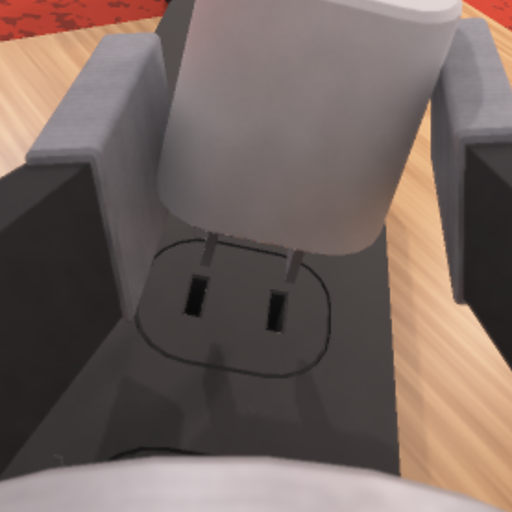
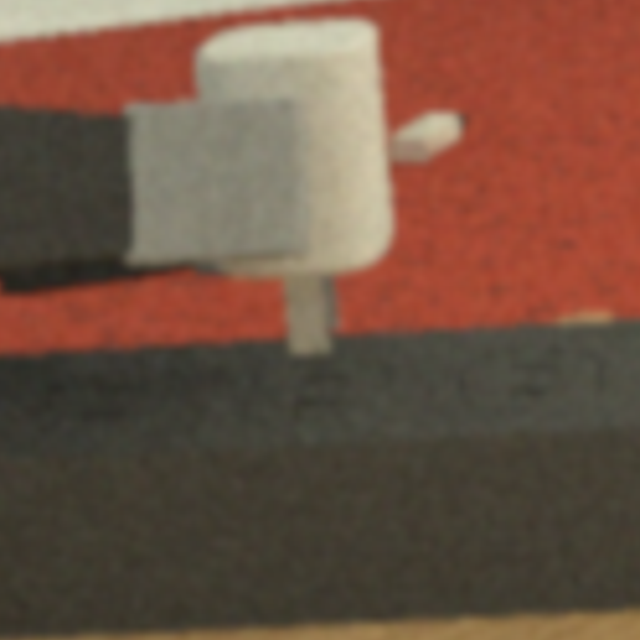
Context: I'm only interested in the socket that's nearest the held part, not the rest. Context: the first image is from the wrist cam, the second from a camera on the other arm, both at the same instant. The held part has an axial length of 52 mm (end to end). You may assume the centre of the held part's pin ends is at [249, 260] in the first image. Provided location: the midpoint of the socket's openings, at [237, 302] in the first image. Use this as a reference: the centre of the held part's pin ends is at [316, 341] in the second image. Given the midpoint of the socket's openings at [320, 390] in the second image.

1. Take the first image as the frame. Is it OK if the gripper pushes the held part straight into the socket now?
Yes. It's lined up and straight, so slide it straight in.

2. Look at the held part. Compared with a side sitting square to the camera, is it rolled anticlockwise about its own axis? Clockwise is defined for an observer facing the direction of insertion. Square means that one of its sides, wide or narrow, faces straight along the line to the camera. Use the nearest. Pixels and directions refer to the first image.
Yes

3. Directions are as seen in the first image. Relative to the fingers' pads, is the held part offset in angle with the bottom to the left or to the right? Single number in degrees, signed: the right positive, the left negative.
-18
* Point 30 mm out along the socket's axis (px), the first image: [283, 147]
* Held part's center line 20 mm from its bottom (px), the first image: [281, 154]
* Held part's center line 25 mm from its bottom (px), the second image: [302, 198]
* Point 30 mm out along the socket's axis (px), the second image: [304, 219]
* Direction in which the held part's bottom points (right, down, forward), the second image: [0.07, 0.98, 0.18]
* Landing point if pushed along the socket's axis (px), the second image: [320, 390]
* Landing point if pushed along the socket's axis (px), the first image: [237, 302]
